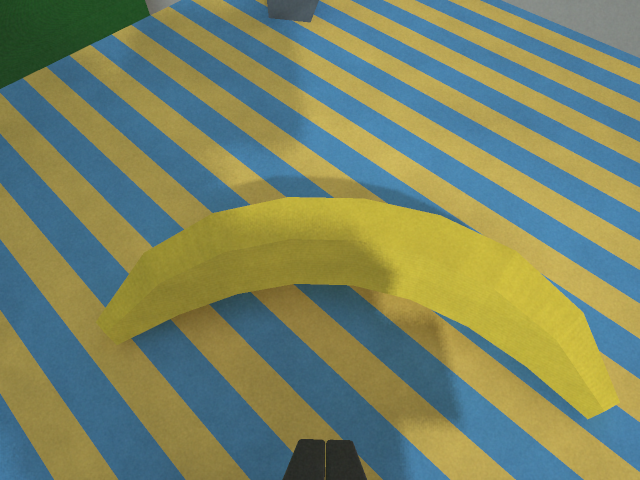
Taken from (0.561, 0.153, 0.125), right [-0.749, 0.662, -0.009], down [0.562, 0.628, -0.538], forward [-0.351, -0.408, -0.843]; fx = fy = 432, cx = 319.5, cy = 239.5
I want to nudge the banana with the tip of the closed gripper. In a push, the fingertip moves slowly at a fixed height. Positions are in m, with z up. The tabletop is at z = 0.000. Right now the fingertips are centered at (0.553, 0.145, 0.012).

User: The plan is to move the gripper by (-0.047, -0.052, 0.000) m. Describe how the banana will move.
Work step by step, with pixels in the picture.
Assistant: The push goes from (325, 458) to (325, 216).
In the picture, it goes mostly up.
The center of mass is at (354, 269).
The push's line passes left of the center of mass.
Pushing up, left of the center of mass, turns it clockwise.
Answer: It slides, and turns clockwise by about 20° (seen from above).
